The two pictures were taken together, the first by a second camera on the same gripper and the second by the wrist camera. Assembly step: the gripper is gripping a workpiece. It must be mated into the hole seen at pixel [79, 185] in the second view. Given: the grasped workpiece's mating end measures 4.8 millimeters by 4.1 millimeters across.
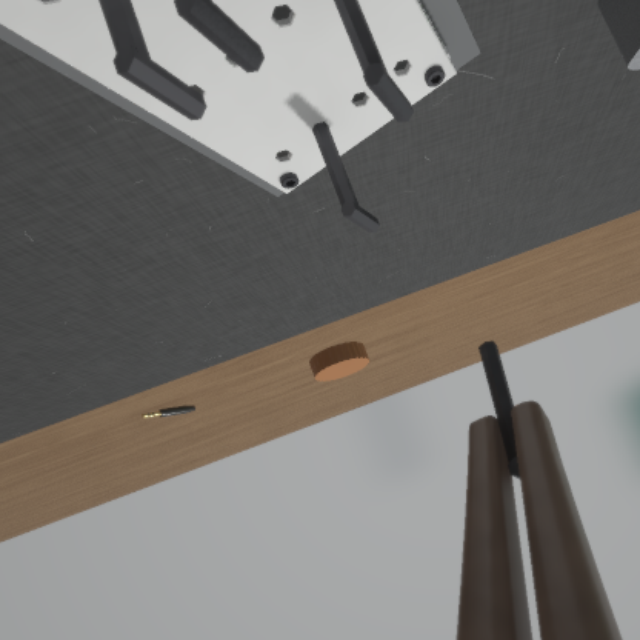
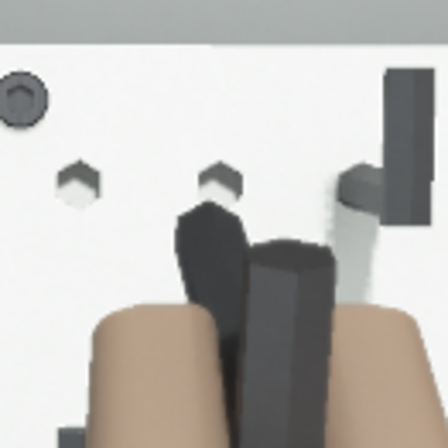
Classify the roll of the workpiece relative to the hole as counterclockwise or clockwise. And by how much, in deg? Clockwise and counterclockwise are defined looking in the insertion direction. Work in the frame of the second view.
0.0 degrees

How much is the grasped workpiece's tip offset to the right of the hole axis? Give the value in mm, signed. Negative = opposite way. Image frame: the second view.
7.2

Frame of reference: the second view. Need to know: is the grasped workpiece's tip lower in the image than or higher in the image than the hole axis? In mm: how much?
0.2 mm lower

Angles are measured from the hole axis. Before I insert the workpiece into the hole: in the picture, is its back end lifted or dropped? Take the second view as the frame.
Dropped

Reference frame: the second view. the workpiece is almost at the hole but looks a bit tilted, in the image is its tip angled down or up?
its tip is angled up.

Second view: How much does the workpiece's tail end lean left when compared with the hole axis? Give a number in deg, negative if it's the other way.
-2.4

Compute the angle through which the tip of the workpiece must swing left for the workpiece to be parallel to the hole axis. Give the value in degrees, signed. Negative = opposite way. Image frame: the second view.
-2.4

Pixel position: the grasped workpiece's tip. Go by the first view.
(487, 345)

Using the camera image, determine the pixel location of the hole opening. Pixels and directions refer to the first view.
(402, 68)

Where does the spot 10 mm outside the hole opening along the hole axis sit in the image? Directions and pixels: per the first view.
(415, 100)

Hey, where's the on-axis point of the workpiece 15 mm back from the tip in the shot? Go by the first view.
(501, 398)

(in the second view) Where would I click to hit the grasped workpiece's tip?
(206, 232)

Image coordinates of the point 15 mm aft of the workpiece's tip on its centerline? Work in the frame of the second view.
(234, 326)

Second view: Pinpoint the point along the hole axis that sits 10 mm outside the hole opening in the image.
(80, 189)

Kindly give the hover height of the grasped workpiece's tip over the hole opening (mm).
77.8

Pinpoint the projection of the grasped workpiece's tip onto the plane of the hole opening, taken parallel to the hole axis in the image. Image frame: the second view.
(150, 187)

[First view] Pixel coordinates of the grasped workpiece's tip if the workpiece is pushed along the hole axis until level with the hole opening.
(380, 84)

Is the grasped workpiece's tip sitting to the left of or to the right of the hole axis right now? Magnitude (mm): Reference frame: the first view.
7.0 mm left

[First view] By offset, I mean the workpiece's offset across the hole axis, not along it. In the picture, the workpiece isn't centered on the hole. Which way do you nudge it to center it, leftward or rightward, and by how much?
Rightward, 7.0 mm
